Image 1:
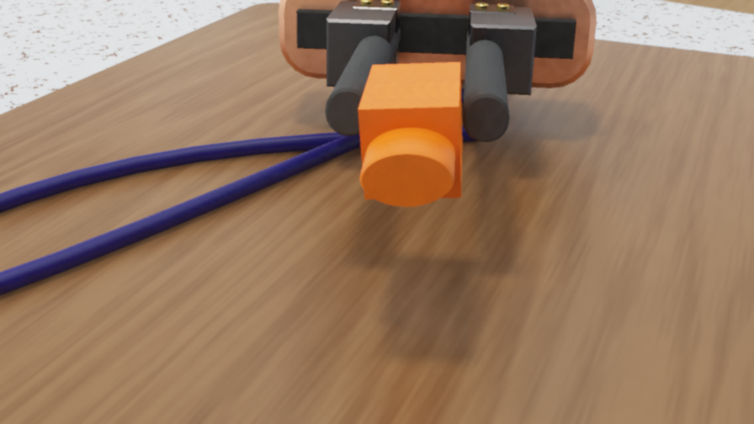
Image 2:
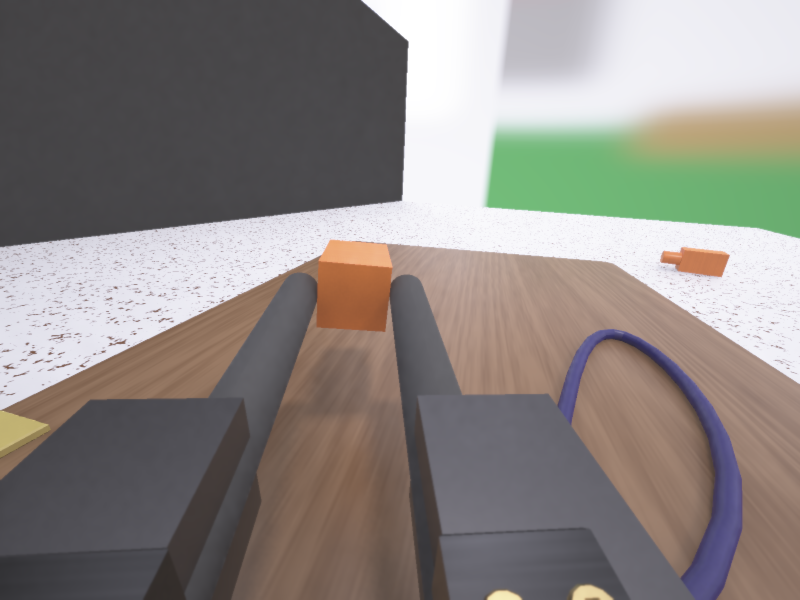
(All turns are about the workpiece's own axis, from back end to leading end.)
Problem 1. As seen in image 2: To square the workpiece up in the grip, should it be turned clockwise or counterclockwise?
counterclockwise

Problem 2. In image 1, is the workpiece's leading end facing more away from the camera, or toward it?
toward

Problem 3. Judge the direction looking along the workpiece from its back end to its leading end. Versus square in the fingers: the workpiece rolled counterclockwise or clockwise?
clockwise

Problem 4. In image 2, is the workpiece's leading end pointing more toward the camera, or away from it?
away
